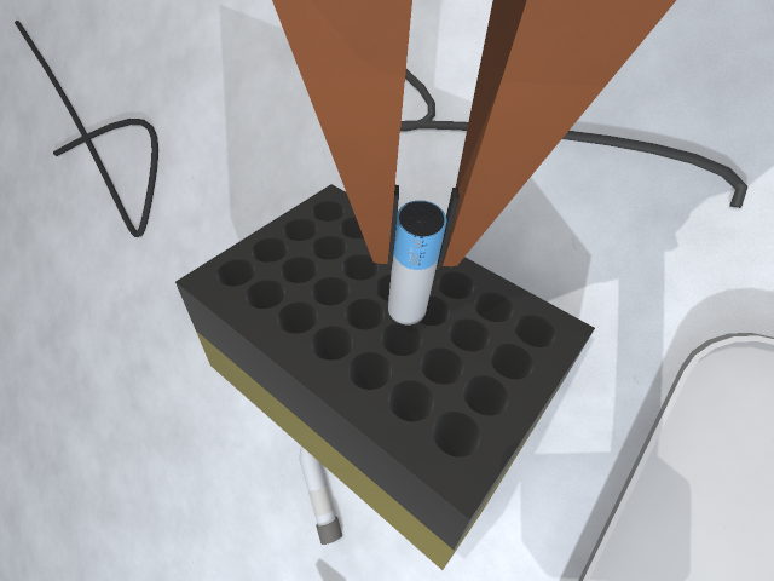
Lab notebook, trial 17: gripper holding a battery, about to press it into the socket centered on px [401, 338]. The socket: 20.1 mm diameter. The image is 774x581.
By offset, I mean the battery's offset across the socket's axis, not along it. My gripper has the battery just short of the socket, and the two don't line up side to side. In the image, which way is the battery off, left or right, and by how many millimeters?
Right, 0.9 mm
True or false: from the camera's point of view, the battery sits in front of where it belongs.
False
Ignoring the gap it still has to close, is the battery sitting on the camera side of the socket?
No
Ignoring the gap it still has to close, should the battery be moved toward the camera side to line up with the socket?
Yes
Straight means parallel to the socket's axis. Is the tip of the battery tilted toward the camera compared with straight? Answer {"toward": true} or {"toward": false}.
{"toward": false}
